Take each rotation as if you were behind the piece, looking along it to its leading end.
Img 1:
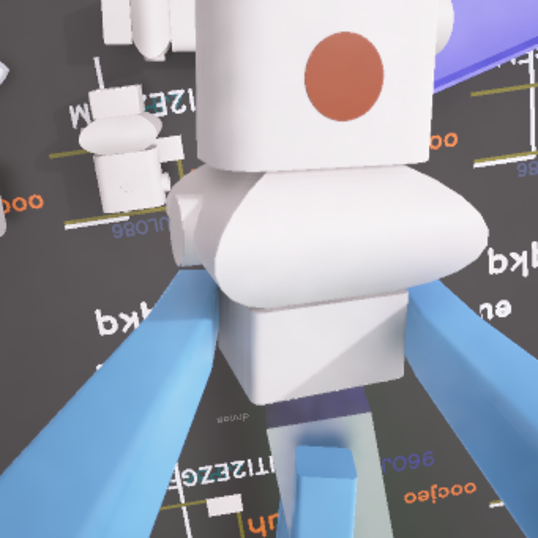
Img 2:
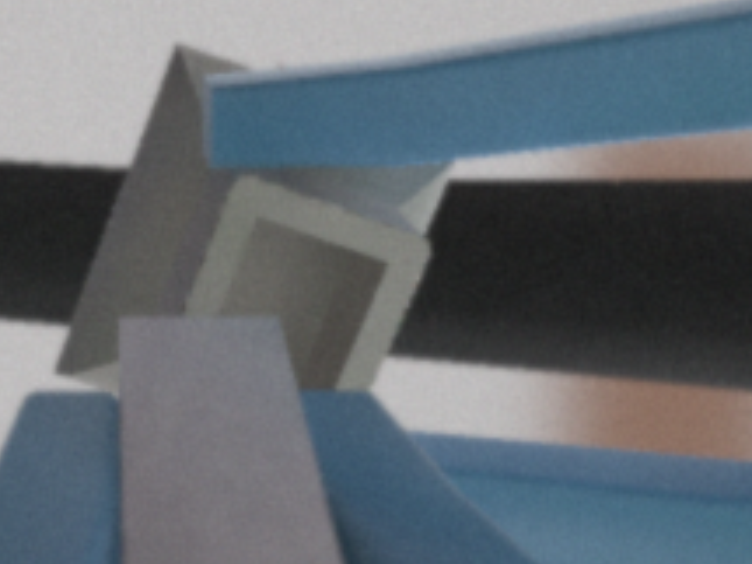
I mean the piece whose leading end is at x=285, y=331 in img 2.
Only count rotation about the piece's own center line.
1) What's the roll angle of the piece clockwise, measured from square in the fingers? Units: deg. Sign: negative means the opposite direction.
-20

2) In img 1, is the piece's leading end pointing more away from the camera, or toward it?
Away
